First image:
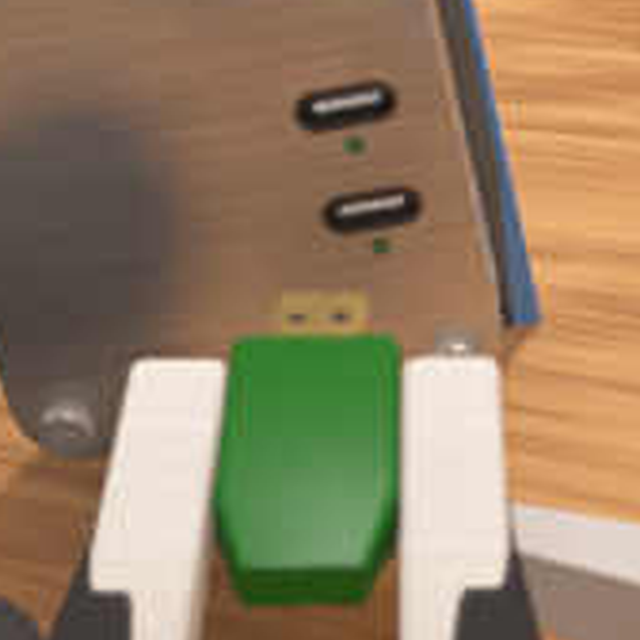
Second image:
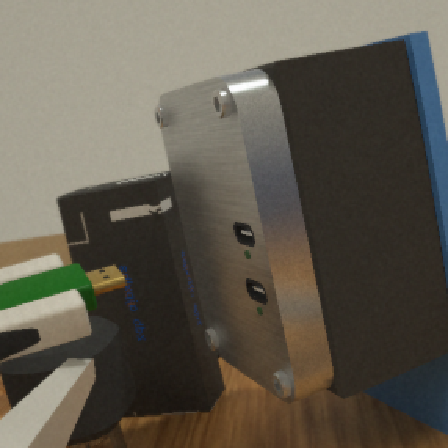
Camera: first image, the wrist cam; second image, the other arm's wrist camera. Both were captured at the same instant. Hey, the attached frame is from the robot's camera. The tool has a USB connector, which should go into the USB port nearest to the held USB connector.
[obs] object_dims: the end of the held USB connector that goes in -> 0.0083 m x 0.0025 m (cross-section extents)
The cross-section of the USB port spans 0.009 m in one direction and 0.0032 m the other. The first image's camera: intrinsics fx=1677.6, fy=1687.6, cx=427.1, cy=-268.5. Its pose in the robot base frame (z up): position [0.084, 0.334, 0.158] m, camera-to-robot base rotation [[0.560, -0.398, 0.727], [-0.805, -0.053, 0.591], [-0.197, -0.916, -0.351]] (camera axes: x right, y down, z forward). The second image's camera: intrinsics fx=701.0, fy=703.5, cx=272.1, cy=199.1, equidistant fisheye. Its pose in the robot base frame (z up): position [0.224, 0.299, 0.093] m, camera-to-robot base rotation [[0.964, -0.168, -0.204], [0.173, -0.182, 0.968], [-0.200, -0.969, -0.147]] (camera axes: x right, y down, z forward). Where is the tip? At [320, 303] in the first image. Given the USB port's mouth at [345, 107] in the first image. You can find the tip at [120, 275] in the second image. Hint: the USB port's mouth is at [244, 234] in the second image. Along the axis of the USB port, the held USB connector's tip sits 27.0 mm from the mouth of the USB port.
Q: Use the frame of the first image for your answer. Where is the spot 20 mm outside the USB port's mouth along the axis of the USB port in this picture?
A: [339, 233]
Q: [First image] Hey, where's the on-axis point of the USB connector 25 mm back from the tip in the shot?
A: [305, 538]
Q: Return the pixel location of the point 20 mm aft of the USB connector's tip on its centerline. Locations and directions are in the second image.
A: [25, 302]
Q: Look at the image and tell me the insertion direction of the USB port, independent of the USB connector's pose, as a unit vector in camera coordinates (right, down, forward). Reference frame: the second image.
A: [0.88, -0.24, 0.40]
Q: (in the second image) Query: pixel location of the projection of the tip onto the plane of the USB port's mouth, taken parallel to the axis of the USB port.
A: [242, 239]
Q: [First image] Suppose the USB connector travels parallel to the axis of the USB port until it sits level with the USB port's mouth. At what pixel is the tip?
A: [331, 121]
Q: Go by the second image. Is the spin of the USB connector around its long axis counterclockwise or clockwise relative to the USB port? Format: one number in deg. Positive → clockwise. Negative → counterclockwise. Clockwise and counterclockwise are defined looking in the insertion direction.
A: +11.2
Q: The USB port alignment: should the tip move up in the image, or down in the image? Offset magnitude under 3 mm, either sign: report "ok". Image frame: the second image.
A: ok
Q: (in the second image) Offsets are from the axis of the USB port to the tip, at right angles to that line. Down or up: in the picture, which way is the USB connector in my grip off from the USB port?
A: down
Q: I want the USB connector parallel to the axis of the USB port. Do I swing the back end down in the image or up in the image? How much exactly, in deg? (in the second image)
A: 0.0°
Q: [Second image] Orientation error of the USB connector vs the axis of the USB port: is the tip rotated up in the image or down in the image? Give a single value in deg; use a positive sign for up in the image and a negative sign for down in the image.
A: 0.0
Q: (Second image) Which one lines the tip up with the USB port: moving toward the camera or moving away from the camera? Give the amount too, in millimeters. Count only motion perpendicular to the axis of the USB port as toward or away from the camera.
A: toward, 2 mm
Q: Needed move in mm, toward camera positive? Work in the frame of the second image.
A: 2 mm
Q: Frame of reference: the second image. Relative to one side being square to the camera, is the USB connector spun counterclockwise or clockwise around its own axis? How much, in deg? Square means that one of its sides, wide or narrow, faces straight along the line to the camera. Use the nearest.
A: clockwise, 23.0°
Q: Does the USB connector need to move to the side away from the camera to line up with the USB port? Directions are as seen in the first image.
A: No
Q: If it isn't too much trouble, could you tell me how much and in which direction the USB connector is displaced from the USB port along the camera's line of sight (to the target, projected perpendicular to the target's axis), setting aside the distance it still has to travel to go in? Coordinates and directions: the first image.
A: 2 mm away from the camera
